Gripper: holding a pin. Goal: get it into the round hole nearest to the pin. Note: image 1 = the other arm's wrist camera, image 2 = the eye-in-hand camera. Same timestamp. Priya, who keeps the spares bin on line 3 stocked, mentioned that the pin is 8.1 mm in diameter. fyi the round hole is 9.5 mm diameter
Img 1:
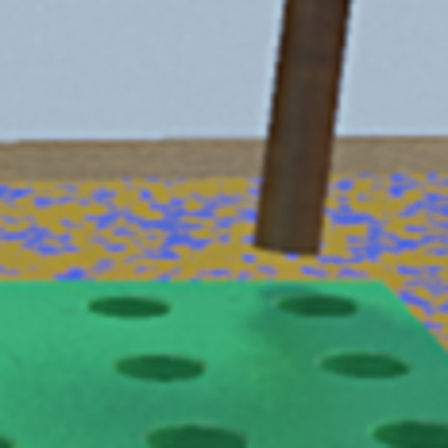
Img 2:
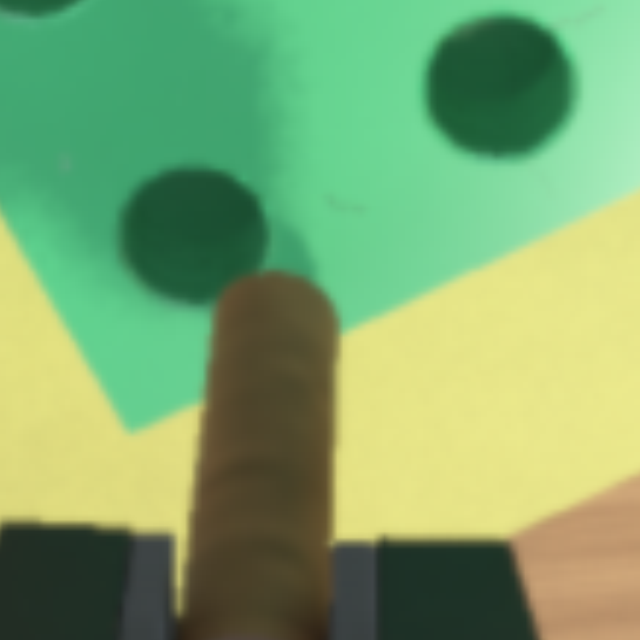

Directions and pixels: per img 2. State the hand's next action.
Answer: Swing the pin's tail end 8° towards the camera, pivoting on its leading end. Move the pin 5.4 mm left and 3.9 mm towards the camera. Then push it straight in.
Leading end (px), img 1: (285, 250)
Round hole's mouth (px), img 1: (317, 304)
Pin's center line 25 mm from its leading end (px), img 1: (313, 39)
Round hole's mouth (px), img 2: (195, 238)
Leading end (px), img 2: (275, 326)
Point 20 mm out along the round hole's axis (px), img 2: (183, 354)
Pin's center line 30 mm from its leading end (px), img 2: (255, 598)
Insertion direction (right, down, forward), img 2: [-0.03, -0.14, 0.99]
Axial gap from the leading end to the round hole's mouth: 4.8 mm
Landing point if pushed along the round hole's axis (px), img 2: (276, 299)
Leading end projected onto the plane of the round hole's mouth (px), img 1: (283, 289)

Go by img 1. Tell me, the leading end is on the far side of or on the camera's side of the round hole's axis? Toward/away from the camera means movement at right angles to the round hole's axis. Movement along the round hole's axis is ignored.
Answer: Far side

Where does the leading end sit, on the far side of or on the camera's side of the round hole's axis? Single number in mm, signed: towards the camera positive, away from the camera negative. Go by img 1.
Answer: -5.4
